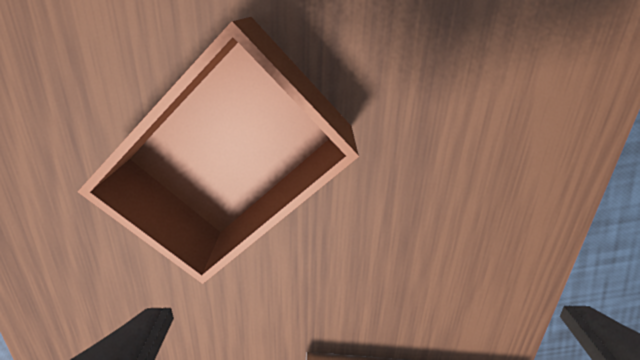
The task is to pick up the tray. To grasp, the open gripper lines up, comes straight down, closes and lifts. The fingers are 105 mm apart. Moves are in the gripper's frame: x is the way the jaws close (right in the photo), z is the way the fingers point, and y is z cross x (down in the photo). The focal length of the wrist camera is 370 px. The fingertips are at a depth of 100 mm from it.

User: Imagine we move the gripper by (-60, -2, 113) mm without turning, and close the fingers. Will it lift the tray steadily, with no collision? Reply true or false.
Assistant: false
